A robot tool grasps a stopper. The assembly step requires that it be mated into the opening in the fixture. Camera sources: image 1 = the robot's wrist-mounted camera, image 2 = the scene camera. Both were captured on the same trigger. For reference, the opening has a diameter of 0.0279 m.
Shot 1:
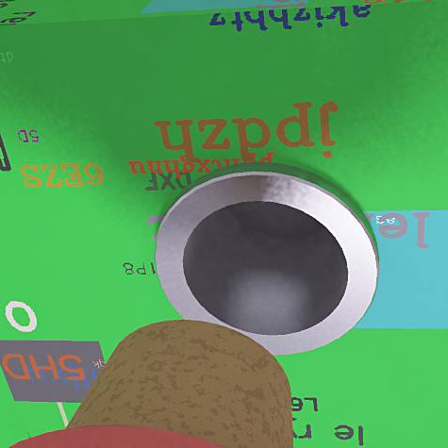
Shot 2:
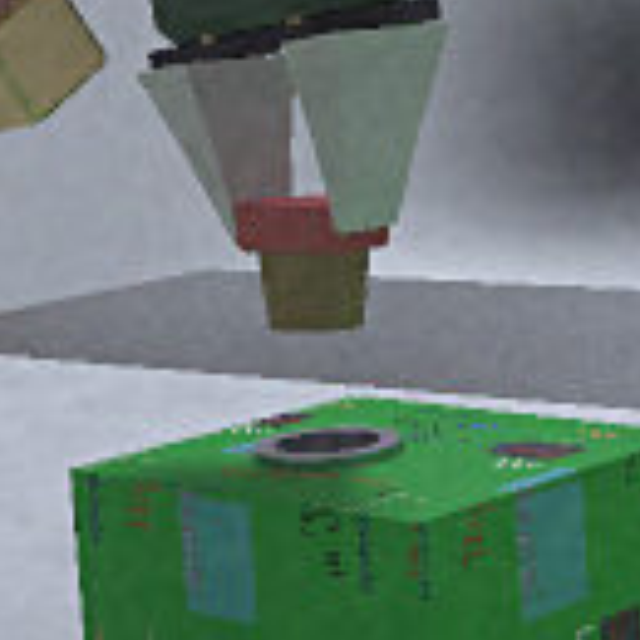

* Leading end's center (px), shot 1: (199, 387)
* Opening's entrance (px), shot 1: (264, 272)
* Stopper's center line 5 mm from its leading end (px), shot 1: (190, 420)
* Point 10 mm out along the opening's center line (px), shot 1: (256, 311)
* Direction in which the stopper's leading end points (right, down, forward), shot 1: [0.11, -0.55, 0.83]
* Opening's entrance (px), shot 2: (327, 441)
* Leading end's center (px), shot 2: (316, 326)
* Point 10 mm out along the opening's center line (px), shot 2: (325, 402)
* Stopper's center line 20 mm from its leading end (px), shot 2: (313, 246)
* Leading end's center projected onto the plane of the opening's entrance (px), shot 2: (324, 446)
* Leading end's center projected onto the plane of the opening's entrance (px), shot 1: (237, 247)

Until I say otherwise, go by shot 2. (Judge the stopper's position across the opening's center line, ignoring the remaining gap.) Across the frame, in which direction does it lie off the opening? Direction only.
left

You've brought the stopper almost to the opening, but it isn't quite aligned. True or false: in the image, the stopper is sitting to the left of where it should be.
True

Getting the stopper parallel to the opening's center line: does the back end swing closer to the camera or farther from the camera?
Closer

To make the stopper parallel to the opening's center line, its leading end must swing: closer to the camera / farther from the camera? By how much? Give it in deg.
2° farther

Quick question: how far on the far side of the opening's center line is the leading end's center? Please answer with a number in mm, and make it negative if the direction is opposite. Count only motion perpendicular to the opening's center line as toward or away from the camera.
-6

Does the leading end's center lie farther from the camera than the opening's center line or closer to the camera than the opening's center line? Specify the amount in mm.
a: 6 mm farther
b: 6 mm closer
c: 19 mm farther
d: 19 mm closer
b
